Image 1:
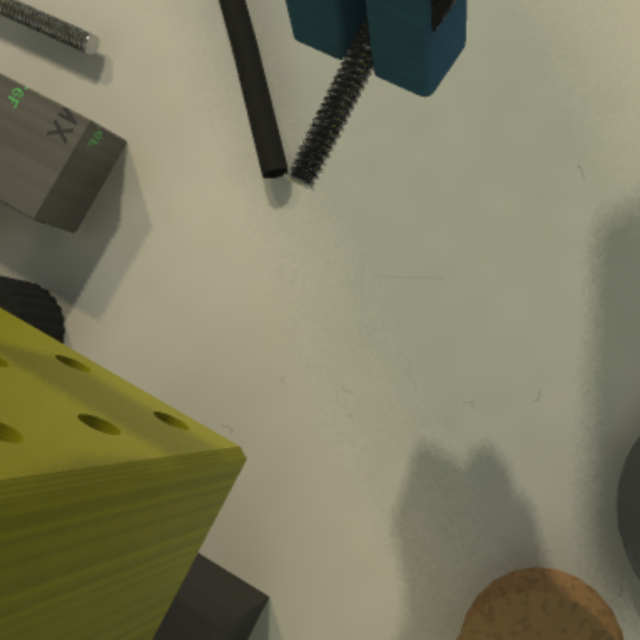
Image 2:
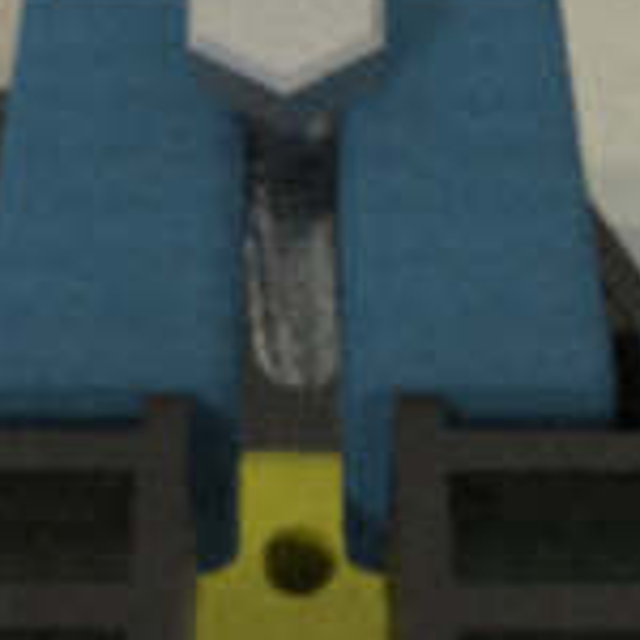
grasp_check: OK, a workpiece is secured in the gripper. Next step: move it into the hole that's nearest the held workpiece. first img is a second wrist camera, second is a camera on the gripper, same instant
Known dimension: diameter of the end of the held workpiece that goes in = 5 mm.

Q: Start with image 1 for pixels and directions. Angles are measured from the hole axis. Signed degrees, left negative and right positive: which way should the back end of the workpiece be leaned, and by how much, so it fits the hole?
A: +2°

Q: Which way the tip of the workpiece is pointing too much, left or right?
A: It points too much to the right.
